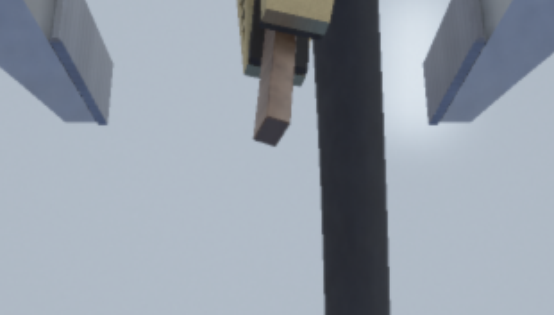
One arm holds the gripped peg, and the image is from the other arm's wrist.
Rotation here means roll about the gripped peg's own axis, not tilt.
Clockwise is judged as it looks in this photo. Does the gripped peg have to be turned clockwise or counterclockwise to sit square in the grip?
Counterclockwise
